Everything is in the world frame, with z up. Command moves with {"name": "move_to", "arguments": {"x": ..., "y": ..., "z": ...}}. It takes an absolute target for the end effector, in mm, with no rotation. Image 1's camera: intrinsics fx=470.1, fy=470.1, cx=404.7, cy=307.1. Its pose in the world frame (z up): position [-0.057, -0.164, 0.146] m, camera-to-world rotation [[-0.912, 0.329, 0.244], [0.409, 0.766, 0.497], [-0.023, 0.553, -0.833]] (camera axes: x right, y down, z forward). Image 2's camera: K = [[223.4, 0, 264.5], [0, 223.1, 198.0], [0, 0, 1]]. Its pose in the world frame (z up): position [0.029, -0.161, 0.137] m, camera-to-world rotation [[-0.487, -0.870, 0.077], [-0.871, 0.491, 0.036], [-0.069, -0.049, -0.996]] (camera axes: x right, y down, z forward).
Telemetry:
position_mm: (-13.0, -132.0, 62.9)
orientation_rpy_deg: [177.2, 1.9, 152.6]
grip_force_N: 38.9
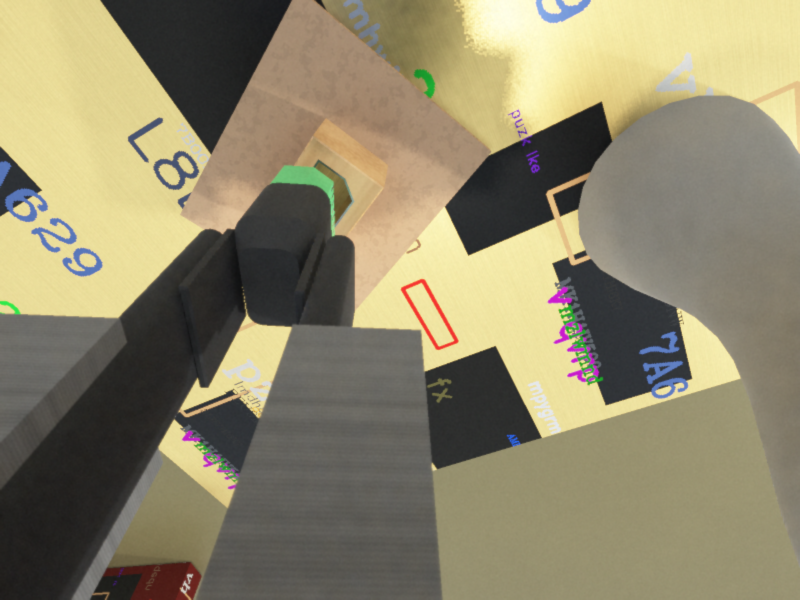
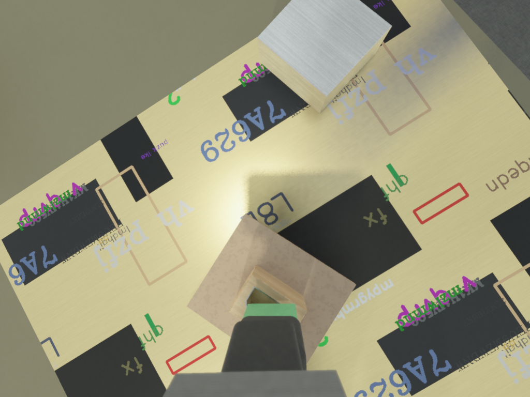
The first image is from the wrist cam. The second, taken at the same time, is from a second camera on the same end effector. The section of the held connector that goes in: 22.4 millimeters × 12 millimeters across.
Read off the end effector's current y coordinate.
-132.0 mm
